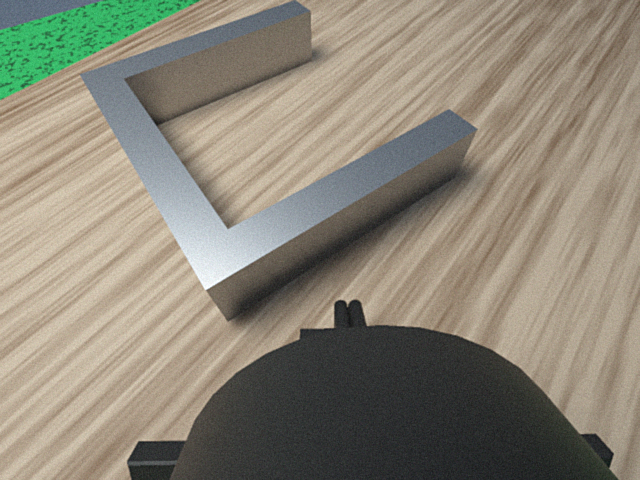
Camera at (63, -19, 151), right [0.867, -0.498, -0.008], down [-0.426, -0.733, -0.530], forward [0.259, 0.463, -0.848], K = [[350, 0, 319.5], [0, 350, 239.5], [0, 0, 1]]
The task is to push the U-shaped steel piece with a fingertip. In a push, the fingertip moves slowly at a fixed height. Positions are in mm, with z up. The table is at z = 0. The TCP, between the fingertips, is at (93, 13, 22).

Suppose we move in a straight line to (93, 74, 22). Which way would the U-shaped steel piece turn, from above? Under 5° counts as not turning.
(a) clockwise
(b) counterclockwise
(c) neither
c

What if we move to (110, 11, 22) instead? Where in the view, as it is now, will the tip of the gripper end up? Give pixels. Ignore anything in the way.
(387, 307)

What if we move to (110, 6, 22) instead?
(395, 318)
